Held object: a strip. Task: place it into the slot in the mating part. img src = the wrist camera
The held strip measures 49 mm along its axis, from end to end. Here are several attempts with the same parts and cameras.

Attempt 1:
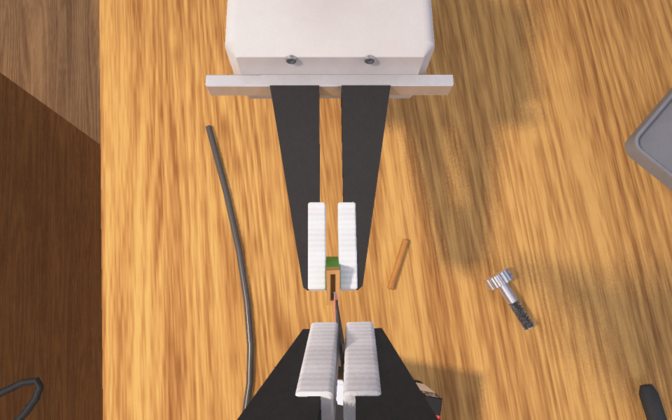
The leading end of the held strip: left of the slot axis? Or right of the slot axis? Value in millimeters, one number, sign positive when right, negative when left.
0.4

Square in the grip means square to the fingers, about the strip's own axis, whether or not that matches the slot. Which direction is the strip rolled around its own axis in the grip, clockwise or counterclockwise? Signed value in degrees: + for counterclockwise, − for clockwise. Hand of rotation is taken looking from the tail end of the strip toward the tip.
0

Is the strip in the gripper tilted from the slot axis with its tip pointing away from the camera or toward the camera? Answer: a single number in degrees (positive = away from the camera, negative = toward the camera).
3

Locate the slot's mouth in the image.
(333, 287)

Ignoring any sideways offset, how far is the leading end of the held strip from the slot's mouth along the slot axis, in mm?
25.5 mm

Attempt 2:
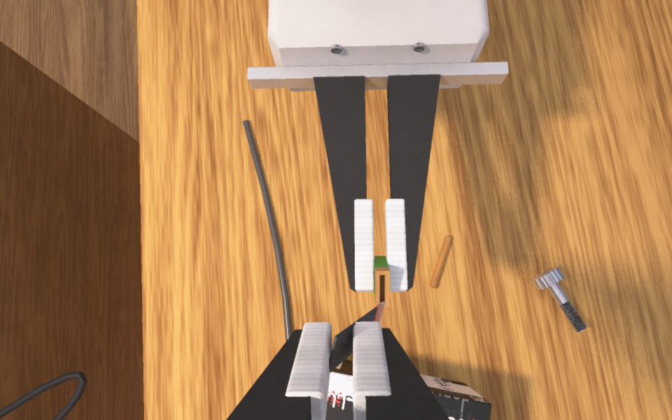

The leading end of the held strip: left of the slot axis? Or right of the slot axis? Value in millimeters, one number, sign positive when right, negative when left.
-2.4

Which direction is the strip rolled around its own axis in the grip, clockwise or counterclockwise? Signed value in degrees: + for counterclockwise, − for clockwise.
-16

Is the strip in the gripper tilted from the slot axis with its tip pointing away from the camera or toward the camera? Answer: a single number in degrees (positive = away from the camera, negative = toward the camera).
12

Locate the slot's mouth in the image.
(382, 289)

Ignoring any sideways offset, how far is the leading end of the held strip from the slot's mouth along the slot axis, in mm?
18.4 mm

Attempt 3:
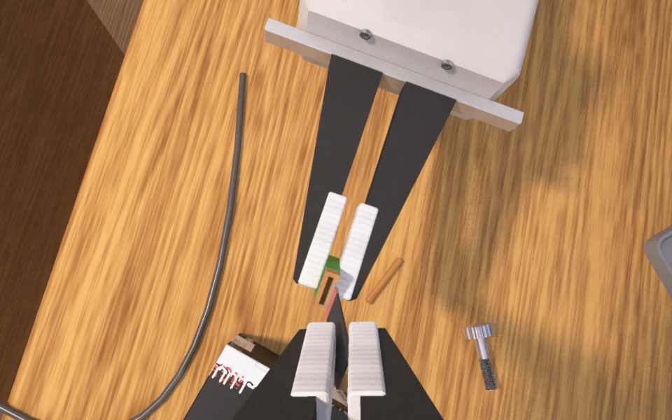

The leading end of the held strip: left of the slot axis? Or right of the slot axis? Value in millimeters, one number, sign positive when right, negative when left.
1.4

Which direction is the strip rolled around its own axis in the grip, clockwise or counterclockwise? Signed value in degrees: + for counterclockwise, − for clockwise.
-22

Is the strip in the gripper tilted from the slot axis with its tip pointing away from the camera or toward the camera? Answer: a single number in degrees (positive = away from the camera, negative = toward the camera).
-2

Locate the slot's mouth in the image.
(326, 291)

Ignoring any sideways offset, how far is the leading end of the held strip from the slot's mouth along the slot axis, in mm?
6.3 mm

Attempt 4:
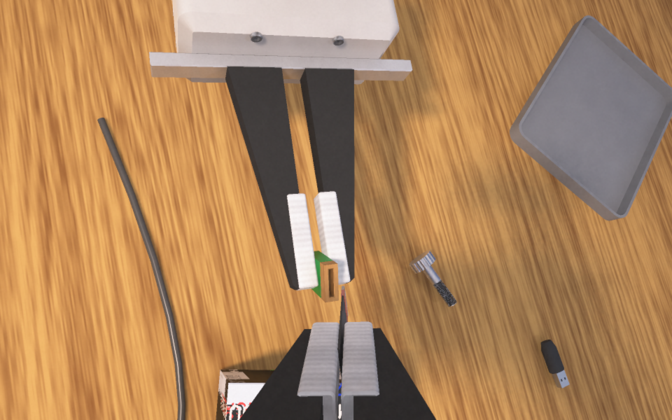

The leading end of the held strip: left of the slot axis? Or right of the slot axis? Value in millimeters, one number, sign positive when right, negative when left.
0.0

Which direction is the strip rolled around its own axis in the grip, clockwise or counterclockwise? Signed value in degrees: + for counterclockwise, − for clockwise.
6

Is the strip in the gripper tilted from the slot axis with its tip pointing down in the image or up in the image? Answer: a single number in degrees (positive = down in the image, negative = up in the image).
-1

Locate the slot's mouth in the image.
(331, 283)

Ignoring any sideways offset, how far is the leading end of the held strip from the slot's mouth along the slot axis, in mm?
14.0 mm

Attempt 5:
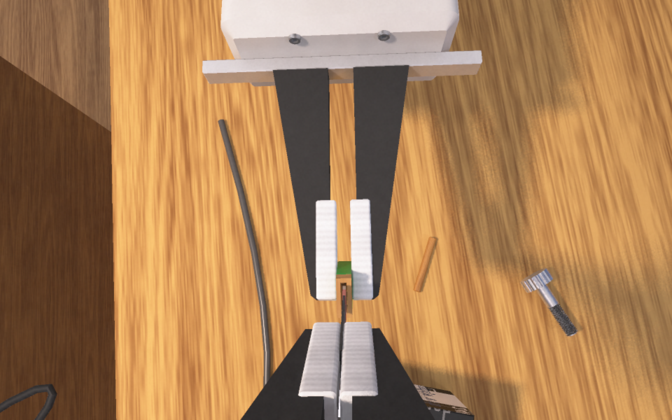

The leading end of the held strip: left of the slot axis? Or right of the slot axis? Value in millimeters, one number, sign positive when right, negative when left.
0.2

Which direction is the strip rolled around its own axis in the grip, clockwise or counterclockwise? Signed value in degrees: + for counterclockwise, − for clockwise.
0

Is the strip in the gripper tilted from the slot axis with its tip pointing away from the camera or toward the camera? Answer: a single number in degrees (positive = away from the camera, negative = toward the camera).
0

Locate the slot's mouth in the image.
(344, 298)

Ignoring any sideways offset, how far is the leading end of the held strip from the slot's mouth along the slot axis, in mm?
1.6 mm

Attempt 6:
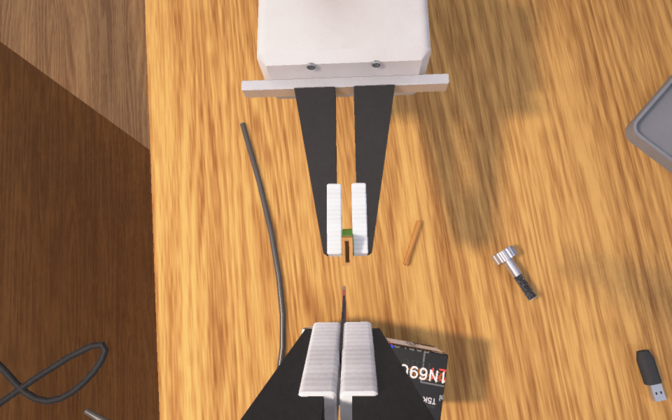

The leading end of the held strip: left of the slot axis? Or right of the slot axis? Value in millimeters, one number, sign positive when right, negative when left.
0.0

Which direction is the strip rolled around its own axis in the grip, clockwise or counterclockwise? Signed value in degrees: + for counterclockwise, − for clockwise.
0

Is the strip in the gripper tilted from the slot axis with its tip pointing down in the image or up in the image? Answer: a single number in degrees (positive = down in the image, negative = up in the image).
0

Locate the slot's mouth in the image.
(347, 251)

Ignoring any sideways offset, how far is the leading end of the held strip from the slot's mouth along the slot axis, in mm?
Can't tell exactly when looking along the axis: roughly 53 to 78 mm. A side view would settle it.

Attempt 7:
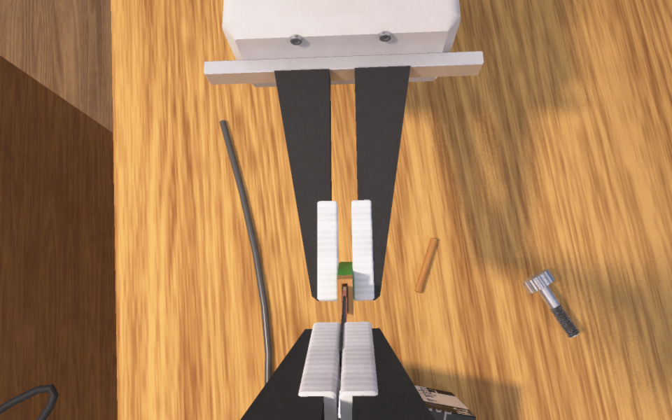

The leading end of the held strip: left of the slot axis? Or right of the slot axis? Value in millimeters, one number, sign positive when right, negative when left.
0.0

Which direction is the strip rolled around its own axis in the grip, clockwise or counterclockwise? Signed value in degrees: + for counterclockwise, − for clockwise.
0

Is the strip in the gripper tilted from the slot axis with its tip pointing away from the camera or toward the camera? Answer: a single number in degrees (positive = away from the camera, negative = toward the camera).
0

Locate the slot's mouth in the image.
(345, 298)

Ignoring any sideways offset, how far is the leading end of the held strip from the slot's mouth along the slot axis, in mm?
1.5 mm

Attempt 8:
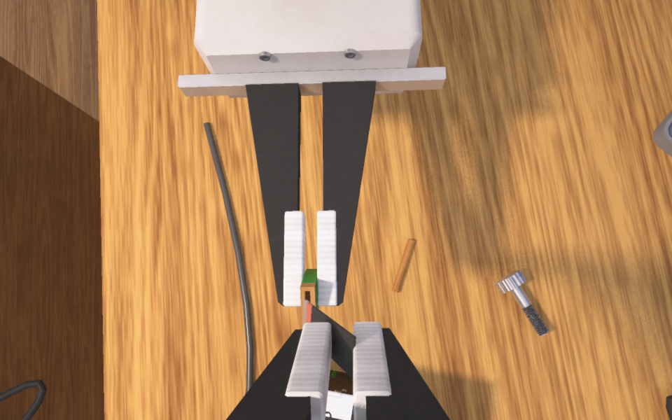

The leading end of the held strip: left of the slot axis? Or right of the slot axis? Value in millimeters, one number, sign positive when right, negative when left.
-0.4

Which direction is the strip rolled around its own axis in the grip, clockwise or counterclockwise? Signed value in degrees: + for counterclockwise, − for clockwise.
-5

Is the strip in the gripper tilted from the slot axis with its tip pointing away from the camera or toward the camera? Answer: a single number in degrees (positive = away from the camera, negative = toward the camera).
14

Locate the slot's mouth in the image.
(308, 305)

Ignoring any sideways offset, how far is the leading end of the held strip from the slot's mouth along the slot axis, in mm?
12.2 mm
